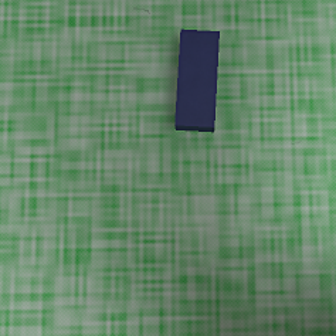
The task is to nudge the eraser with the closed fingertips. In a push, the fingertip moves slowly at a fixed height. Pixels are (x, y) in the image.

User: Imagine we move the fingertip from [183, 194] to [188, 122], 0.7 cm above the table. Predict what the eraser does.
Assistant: It slides along with almost no turn.
